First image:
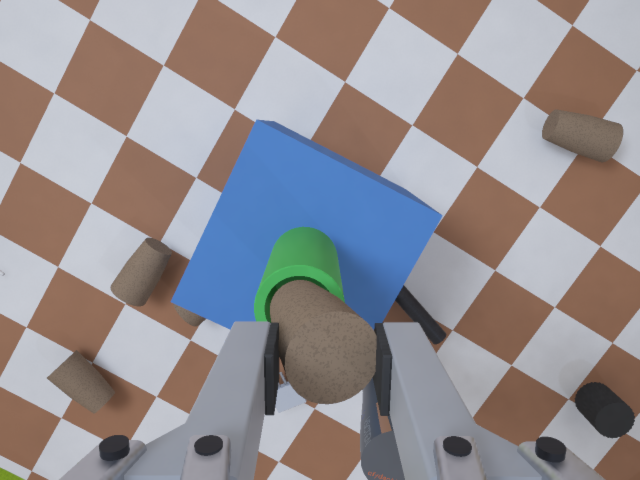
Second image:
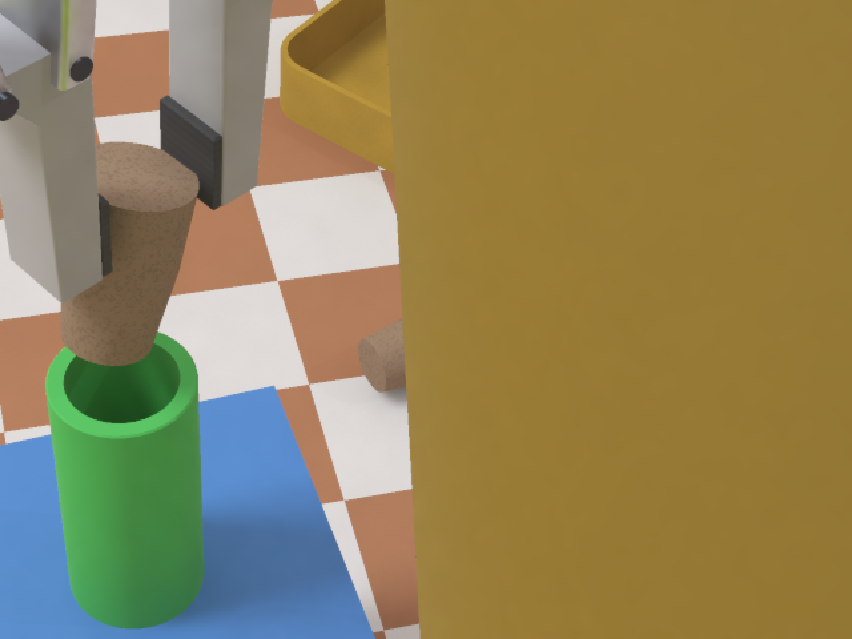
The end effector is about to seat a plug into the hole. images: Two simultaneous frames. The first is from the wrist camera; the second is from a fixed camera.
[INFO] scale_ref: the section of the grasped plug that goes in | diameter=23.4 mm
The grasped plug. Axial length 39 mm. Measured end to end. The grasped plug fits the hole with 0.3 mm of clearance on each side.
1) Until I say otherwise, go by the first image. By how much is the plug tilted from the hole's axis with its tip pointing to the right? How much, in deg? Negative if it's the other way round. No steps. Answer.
-15

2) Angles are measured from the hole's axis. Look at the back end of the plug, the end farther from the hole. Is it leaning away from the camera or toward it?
Toward it

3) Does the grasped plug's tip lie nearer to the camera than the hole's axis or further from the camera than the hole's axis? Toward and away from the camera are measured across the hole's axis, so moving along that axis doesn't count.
Nearer

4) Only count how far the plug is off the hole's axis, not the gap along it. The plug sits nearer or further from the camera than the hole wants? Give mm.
Nearer, 4.0 mm.

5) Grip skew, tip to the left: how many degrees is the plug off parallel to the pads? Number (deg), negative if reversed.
15

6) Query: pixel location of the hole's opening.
(299, 309)

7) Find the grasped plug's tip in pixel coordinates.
(298, 307)

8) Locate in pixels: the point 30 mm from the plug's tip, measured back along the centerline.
(323, 344)

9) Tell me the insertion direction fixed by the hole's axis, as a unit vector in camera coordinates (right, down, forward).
[-0.01, -0.22, 0.98]

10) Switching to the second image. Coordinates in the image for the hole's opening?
(122, 379)

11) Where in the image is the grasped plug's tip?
(106, 337)

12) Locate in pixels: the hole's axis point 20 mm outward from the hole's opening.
(116, 312)

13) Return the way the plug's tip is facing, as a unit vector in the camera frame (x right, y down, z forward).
[-0.24, 0.80, 0.55]

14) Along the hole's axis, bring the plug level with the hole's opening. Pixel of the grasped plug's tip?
(109, 369)

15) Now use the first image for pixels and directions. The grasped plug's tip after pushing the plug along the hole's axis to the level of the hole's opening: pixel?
(299, 298)

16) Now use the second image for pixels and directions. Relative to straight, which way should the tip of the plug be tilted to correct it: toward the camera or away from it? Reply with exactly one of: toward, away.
away

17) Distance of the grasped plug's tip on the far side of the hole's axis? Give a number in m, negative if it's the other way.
0.0032

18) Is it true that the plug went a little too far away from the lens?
Yes
